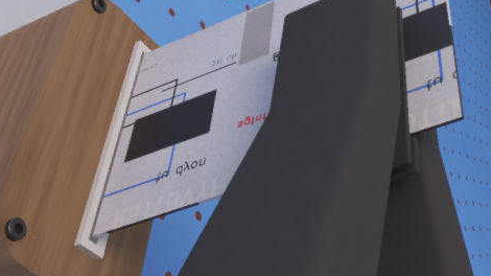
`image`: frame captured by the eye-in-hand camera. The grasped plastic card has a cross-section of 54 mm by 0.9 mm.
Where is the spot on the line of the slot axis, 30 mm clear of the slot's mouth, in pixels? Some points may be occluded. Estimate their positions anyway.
(225, 99)

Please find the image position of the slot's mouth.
(123, 137)

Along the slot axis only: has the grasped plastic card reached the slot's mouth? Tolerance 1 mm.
yes

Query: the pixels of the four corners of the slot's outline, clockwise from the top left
(143, 51), (149, 57), (98, 244), (89, 239)

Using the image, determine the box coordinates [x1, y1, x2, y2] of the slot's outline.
[89, 51, 149, 244]

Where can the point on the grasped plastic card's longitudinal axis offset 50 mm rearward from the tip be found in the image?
(298, 69)

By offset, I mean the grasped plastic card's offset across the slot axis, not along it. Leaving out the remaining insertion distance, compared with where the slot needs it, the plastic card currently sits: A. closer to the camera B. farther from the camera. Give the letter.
A

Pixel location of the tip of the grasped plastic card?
(121, 136)

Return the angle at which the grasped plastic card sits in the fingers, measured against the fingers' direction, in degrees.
90°

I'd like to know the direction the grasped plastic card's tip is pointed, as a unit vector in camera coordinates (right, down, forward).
[-0.88, 0.34, 0.33]
